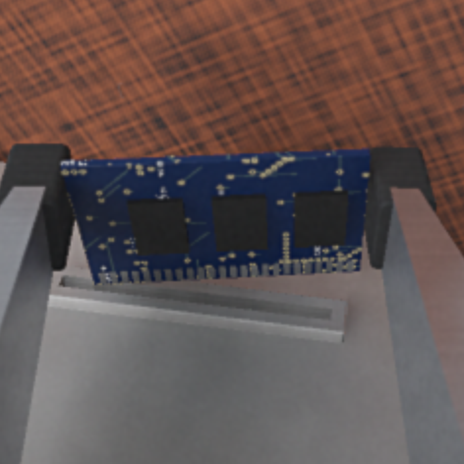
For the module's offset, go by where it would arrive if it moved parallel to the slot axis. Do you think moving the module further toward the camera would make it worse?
No
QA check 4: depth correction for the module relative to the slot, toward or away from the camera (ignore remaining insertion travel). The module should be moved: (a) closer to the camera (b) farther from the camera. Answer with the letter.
a
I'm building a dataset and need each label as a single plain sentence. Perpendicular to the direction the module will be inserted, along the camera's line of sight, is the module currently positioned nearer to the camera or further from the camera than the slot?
It is positioned further from the camera.
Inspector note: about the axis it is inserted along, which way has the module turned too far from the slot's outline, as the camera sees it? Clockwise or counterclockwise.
counterclockwise
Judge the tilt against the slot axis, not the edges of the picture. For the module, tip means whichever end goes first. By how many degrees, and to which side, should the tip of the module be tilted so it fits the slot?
4° to the left
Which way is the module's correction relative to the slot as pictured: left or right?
Left
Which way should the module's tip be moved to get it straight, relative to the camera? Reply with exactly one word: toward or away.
toward
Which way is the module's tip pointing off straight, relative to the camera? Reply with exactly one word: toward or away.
away
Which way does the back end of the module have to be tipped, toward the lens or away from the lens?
Away from the lens
